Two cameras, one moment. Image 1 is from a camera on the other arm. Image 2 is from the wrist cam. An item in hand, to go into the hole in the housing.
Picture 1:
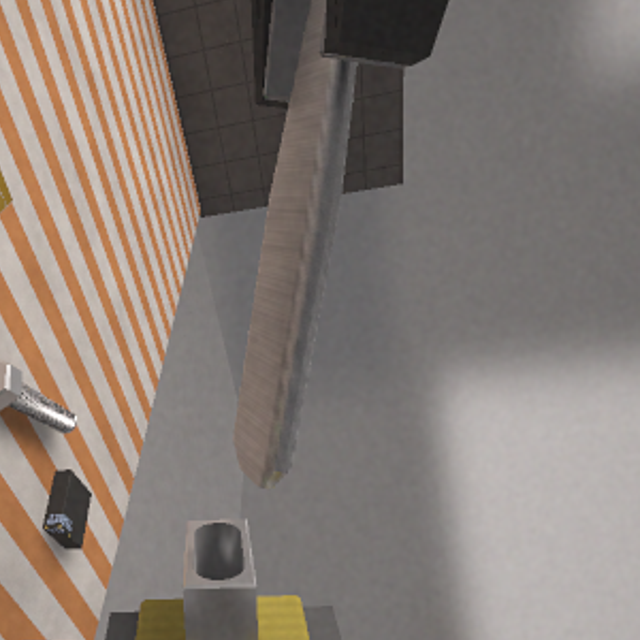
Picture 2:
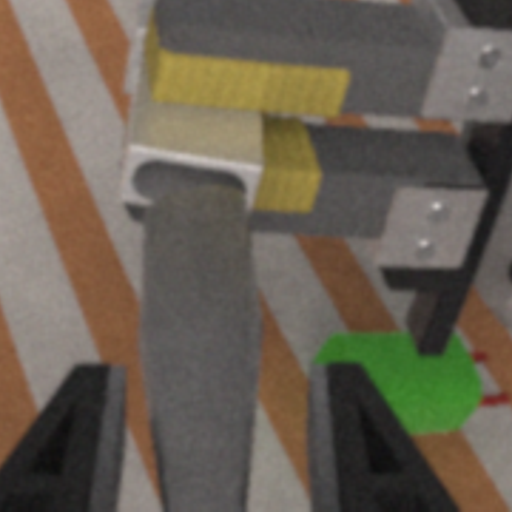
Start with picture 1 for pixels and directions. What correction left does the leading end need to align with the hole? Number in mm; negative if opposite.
6
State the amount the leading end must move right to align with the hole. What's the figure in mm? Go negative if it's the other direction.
-6
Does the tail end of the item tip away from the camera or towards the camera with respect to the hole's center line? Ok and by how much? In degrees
Towards, 0.2 degrees
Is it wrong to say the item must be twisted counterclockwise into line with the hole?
Yes
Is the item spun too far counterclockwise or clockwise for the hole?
Counterclockwise
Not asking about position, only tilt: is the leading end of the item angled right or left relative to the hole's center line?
Left
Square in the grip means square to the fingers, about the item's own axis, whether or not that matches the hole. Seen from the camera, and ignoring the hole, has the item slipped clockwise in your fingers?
No
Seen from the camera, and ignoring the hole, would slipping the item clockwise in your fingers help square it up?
Yes
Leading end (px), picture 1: [256, 476]
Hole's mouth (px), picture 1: [218, 548]
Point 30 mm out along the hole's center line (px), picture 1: [210, 362]
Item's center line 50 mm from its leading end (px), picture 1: [316, 118]
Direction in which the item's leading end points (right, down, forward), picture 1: [-0.12, 0.95, 0.29]
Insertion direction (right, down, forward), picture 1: [0.05, 0.96, 0.28]
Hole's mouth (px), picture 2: [189, 186]
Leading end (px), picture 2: [195, 197]
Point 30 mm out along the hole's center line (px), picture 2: [181, 308]
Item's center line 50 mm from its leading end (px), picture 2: [201, 385]
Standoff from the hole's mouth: 12 mm
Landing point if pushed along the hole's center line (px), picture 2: [197, 152]
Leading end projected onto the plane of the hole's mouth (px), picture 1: [257, 547]
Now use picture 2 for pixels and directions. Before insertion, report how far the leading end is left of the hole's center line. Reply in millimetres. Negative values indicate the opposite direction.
-1
